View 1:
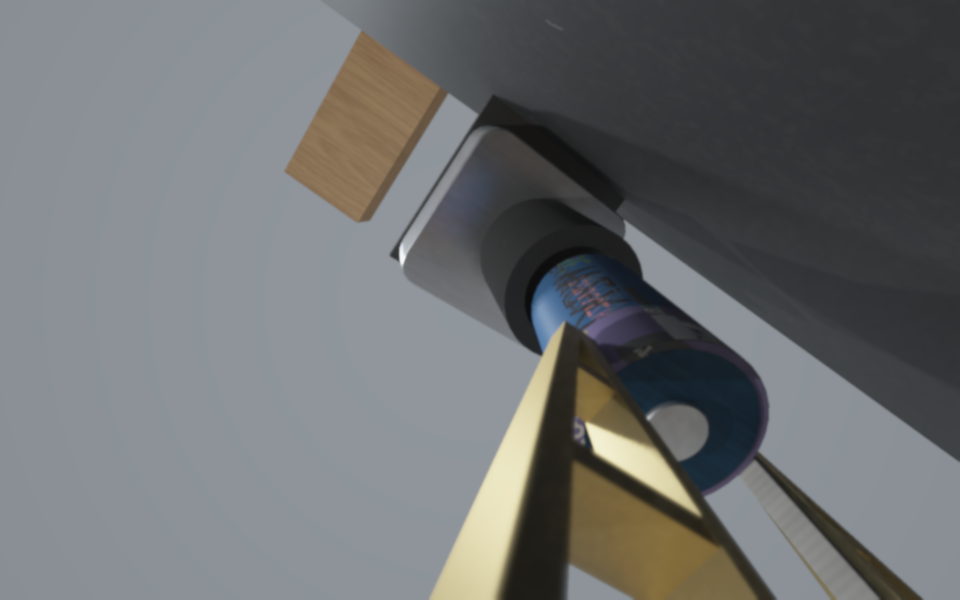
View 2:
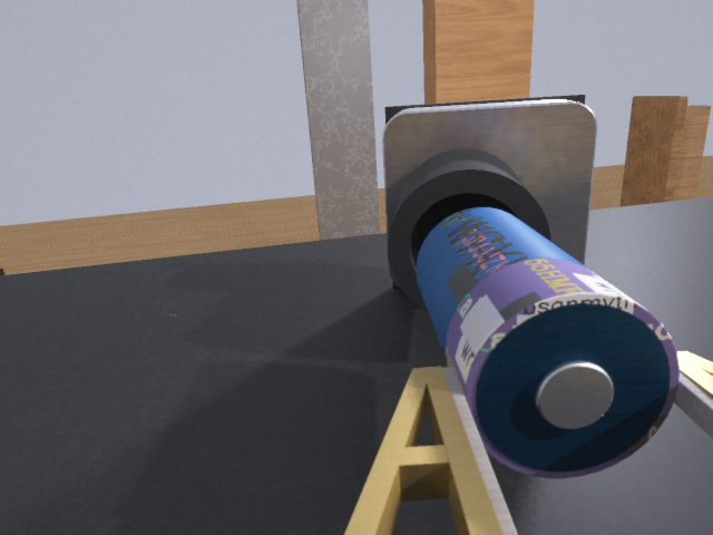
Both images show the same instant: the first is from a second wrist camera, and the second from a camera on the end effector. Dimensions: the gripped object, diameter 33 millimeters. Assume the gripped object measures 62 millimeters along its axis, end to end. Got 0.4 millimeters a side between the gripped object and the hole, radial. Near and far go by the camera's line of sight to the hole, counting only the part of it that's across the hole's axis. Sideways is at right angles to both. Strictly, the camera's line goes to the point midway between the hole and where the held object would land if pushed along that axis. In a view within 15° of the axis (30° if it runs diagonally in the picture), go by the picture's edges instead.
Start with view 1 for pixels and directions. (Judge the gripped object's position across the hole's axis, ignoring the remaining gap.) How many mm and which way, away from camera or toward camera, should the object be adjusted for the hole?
2.1 mm away from the camera.

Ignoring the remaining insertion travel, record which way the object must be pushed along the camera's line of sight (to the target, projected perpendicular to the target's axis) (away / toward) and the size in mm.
Away, 2.1 mm

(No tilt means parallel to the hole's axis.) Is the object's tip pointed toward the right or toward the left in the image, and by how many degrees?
Toward the right, 3.5°

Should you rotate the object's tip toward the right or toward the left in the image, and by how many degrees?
Toward the left, 3.5°

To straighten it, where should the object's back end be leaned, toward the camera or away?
It should be leaned away from the camera.

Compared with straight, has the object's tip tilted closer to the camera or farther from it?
Farther from the camera.
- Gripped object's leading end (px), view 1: x=587, y=308
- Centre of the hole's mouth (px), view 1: x=575, y=296
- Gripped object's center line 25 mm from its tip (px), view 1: x=611, y=343
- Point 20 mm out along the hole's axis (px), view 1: x=600, y=323
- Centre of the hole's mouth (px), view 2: x=467, y=249
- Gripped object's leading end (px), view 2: x=476, y=267
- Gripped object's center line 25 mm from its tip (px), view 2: x=504, y=302
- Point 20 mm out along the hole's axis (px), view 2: x=470, y=274
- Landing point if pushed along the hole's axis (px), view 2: x=474, y=251
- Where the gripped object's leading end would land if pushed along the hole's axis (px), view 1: x=571, y=292

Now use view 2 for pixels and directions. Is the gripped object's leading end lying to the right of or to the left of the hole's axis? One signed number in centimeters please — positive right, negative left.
0.19

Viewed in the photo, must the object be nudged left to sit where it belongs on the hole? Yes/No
Yes

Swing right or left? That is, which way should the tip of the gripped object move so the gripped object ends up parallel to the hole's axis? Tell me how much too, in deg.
10.0 deg right
